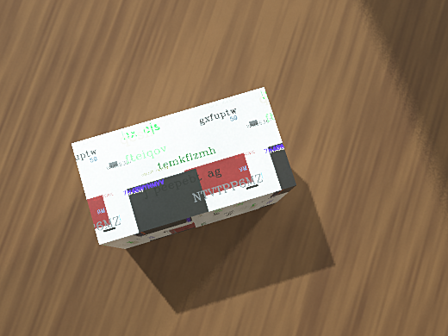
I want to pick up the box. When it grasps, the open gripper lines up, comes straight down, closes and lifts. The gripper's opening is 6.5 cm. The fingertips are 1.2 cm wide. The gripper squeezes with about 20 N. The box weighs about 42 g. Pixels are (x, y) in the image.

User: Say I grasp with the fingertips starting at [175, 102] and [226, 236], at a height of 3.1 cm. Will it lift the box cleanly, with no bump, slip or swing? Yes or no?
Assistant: Yes
